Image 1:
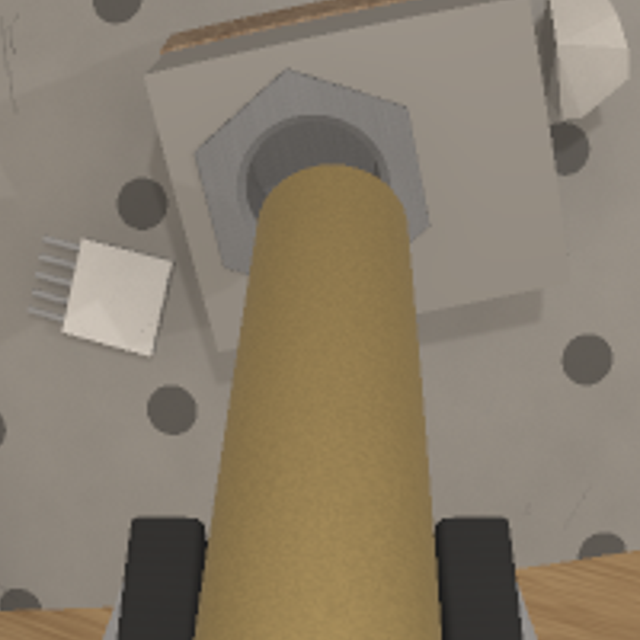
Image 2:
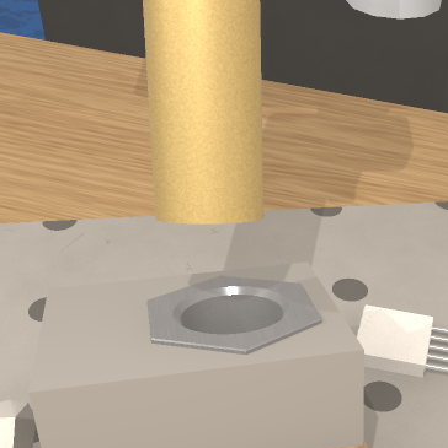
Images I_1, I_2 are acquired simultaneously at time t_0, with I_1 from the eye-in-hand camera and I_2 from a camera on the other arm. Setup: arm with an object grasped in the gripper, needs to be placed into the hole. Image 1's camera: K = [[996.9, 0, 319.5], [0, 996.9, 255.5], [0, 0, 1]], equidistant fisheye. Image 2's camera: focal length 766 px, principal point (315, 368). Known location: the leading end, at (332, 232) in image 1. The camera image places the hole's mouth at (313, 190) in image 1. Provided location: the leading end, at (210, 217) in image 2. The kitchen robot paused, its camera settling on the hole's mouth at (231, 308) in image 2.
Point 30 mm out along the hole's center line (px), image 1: (312, 234)
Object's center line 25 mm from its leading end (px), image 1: (330, 304)
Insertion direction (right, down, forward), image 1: [0.00, -0.35, 0.94]
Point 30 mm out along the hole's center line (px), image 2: (223, 210)
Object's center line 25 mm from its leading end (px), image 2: (206, 124)
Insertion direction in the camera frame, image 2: [0.02, 0.88, 0.48]
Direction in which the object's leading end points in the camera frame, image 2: [0.00, 0.96, 0.29]
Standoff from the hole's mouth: 28.0 mm
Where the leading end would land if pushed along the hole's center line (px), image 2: (218, 308)
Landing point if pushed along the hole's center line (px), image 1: (331, 190)
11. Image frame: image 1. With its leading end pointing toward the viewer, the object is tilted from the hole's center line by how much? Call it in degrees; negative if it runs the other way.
11
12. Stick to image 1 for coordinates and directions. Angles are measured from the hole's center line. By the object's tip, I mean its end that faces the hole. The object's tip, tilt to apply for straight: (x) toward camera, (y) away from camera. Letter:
y
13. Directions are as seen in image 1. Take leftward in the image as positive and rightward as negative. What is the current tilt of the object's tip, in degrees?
-2°
